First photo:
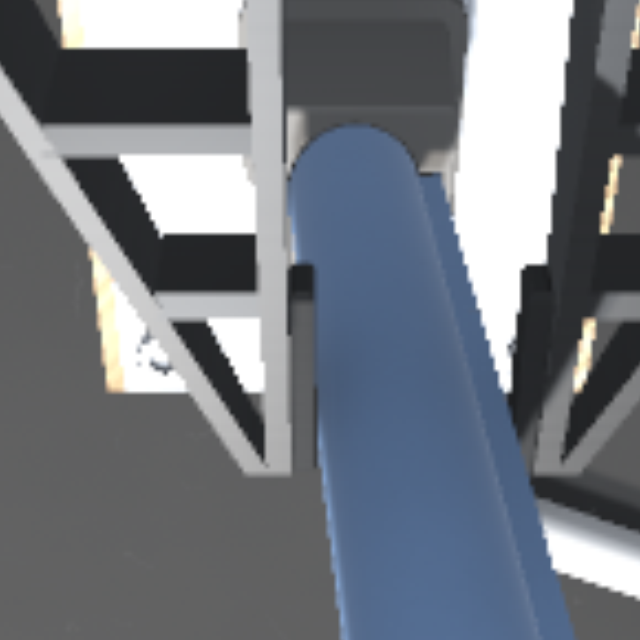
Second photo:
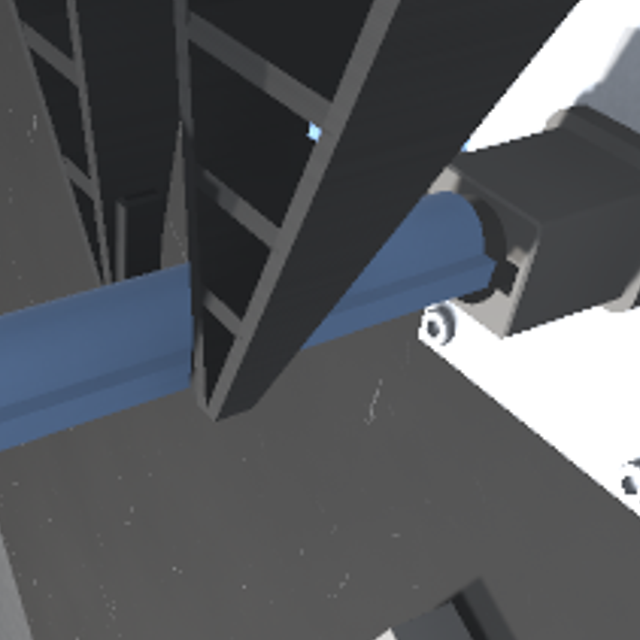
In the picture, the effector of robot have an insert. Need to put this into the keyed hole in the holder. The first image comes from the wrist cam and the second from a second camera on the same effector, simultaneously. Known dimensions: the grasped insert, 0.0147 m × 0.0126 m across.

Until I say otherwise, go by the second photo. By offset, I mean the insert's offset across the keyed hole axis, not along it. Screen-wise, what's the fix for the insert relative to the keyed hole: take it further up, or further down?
Take it further down on the screen.
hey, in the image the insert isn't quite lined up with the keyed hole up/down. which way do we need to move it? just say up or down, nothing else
down
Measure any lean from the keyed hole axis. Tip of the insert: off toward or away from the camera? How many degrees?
Away, 5°
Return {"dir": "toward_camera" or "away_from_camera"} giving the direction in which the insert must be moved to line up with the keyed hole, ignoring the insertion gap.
{"dir": "away_from_camera"}
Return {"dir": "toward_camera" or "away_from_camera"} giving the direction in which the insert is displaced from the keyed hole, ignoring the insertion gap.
{"dir": "toward_camera"}
